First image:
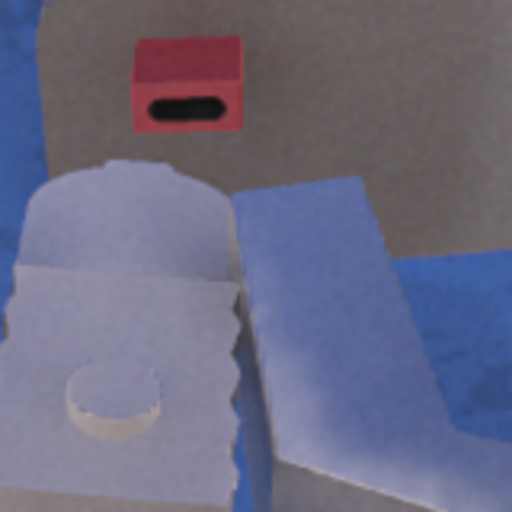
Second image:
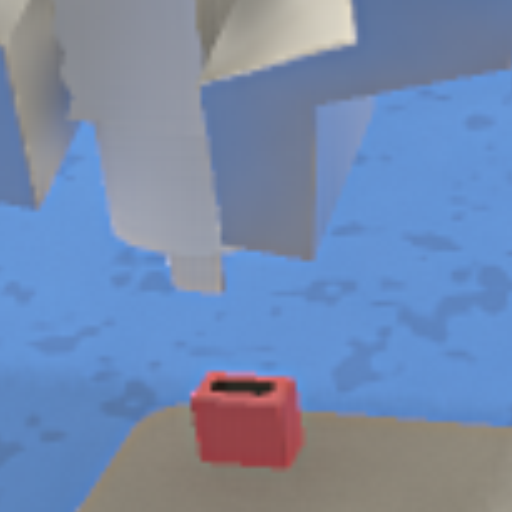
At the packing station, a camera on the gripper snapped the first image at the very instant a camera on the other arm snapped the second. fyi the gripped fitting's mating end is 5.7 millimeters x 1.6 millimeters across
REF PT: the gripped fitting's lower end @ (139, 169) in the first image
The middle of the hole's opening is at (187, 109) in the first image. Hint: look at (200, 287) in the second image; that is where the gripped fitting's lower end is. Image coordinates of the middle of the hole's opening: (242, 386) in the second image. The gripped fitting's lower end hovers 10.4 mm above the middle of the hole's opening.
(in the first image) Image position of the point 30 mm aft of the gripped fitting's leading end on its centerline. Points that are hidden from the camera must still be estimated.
(110, 430)
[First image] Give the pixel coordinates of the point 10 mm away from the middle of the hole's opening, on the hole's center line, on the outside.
(183, 177)
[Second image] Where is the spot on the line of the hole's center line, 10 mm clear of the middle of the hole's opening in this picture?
(229, 300)
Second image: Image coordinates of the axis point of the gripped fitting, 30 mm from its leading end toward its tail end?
(155, 7)
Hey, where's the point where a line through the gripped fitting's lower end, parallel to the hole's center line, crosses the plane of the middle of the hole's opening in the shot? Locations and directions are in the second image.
(214, 377)
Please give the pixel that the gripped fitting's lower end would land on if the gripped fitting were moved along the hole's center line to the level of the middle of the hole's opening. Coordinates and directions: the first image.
(146, 98)
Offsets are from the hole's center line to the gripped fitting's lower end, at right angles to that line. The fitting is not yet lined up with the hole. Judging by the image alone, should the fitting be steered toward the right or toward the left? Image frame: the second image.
Toward the right
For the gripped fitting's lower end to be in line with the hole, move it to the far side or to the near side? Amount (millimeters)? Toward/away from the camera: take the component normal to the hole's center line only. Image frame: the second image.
near side, 2.6 mm
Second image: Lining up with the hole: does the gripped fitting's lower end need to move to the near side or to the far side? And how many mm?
near side, 2.6 mm
